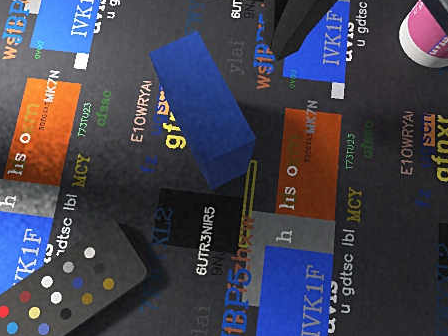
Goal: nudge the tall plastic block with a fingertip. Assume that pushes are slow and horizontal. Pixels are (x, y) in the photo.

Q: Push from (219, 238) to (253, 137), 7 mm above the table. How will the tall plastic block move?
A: It slides, and turns counterclockwise by about 50° (seen from above).
